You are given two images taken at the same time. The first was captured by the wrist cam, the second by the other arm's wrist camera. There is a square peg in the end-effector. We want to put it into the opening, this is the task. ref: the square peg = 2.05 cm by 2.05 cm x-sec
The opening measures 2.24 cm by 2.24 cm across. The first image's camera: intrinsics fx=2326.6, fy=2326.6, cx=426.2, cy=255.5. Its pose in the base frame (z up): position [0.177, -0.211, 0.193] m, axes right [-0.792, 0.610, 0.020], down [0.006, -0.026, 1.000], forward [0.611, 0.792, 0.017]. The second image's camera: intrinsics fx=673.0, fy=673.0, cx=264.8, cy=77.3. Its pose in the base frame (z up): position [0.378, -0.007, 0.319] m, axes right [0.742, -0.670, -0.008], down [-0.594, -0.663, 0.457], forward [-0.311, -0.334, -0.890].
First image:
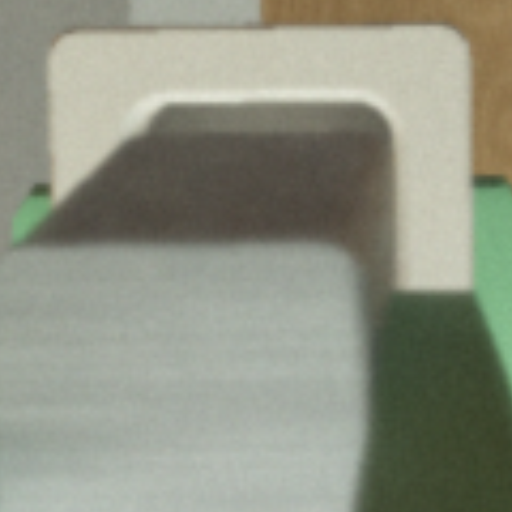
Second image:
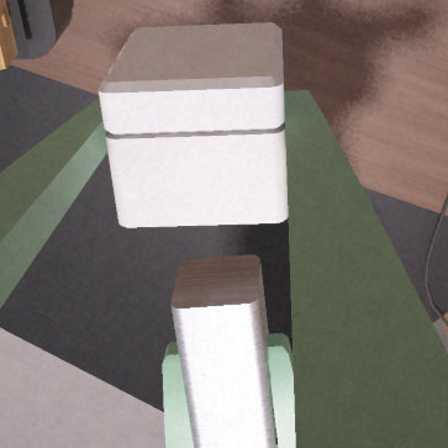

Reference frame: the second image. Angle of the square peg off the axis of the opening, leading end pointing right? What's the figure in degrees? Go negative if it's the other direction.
-2

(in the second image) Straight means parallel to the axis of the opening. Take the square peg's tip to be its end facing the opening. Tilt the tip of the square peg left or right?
Right

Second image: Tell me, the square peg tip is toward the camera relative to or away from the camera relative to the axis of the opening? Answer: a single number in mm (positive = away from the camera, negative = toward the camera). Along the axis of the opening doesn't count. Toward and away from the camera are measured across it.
-0.5

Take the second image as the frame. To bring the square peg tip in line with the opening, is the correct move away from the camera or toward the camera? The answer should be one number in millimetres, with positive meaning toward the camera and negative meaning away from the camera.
-0.5

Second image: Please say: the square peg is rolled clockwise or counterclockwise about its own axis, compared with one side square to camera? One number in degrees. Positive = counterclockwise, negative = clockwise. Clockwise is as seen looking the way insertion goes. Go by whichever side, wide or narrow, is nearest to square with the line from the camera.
9

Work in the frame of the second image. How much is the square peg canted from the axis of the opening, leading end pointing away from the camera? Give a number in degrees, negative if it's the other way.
6

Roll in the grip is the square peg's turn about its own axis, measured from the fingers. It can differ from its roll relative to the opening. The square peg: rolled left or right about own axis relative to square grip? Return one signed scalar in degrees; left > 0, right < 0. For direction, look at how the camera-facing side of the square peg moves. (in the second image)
0
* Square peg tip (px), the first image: [253, 274]
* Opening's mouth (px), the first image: [263, 235]
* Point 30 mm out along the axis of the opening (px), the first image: [248, 270]
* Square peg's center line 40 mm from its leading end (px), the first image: [187, 418]
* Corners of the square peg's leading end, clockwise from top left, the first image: [105, 134], [393, 130], [399, 411], [117, 414]
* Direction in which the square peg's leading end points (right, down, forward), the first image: [0.02, -0.19, 0.98]
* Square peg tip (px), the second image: [217, 280]
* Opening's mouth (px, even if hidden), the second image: [209, 180]
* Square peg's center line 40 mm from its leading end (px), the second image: [235, 413]
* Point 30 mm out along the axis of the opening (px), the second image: [219, 286]
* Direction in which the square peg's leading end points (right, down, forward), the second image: [-0.10, -0.95, -0.29]
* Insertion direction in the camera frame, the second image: [-0.04, -0.92, -0.39]
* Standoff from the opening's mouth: 27.7 mm
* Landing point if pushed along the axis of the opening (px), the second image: [208, 181]
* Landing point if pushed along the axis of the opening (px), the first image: [266, 241]

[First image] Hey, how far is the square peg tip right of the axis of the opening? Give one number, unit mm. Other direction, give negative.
0.3
